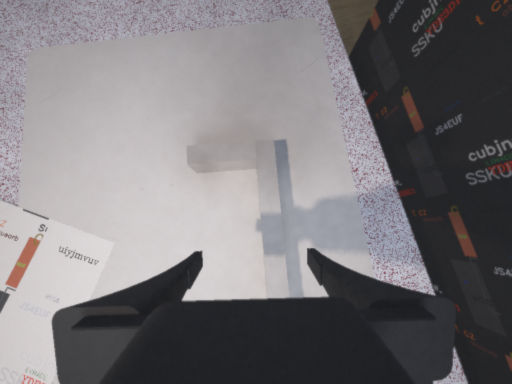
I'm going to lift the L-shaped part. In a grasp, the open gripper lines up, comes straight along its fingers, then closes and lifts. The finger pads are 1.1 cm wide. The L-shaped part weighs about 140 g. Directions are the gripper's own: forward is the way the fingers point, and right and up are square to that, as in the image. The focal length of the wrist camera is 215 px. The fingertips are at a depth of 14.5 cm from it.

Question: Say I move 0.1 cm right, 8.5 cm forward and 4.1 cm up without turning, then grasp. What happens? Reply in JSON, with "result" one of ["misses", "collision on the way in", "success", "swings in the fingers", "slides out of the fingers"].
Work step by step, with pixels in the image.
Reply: Open fingertips: (220, 189) and (287, 187)
Their height above the table: 1.8 cm
Way in: clear.
The fingers overlap it by 1.9 cm from their tips.
Width at the pads: 2.0 cm
Once gripped, the pads press on it head-on.
Weight: about 140 g
Center of mass: (256, 202)
The pads can hold that.
Answer: {"result": "success"}

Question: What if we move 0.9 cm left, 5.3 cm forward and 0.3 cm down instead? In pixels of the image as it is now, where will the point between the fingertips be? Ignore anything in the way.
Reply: (245, 238)

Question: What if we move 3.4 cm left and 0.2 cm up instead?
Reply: (203, 255)
